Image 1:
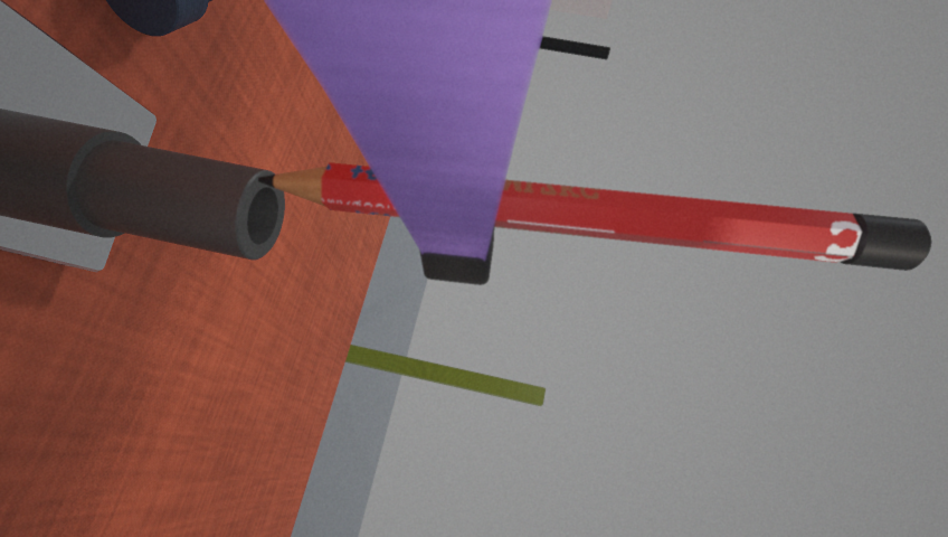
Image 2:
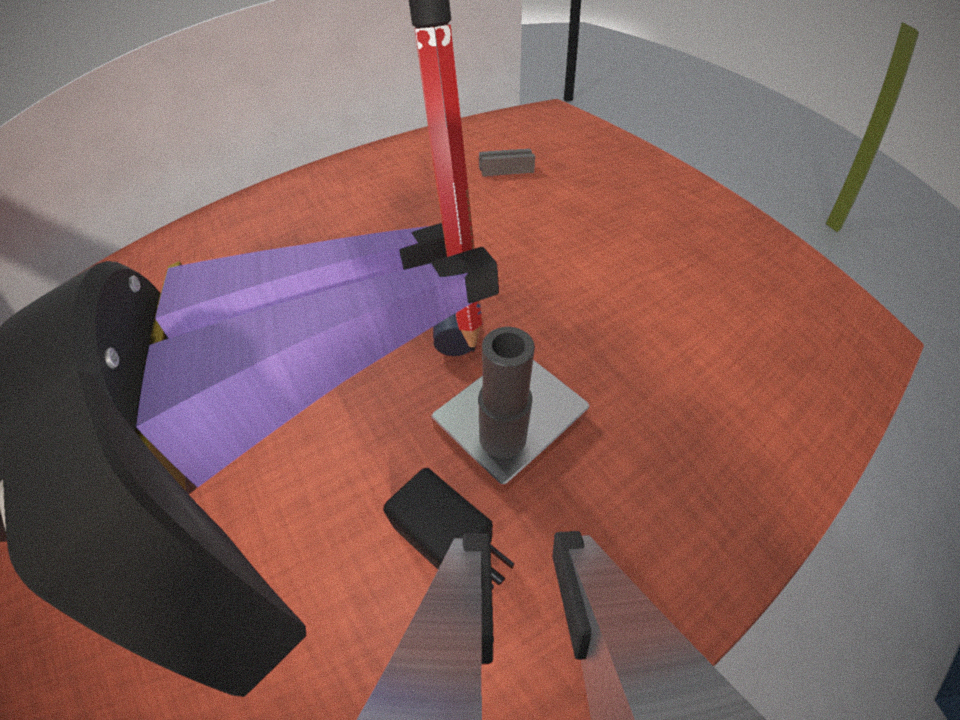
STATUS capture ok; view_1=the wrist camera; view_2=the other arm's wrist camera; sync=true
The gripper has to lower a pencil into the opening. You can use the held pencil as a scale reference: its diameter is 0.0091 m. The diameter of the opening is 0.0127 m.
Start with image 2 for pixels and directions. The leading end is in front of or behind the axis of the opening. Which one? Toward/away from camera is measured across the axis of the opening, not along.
in front

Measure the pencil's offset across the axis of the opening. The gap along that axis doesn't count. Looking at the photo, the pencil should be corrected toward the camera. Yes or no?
No

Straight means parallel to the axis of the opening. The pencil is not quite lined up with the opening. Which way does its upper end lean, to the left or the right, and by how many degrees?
To the left, 4°

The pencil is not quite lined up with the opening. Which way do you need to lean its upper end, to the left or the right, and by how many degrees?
To the right, 4°

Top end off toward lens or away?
away

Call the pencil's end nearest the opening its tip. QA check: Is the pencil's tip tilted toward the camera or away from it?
The tip is tilted 4° toward the camera.

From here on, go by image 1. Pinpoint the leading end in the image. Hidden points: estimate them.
(259, 179)

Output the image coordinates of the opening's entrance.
(263, 215)

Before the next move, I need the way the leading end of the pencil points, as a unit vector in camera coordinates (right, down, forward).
[-0.99, -0.11, 0.07]

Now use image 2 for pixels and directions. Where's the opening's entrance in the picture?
(508, 345)

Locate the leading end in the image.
(473, 351)

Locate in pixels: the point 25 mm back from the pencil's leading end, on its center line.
(466, 297)

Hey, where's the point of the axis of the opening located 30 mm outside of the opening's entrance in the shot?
(511, 285)

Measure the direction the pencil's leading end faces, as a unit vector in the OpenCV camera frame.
[0.08, 0.67, 0.73]

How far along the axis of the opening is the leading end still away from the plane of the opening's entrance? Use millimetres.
5 mm

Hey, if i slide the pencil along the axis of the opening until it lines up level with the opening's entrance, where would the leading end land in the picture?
(473, 359)

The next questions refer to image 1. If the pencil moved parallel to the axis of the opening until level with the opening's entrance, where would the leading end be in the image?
(236, 175)
